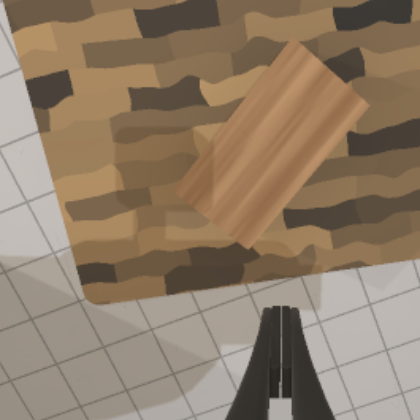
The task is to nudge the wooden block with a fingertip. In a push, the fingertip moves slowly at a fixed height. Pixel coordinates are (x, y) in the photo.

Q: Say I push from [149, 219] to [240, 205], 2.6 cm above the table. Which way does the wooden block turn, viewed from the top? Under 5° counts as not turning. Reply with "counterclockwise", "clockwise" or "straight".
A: counterclockwise
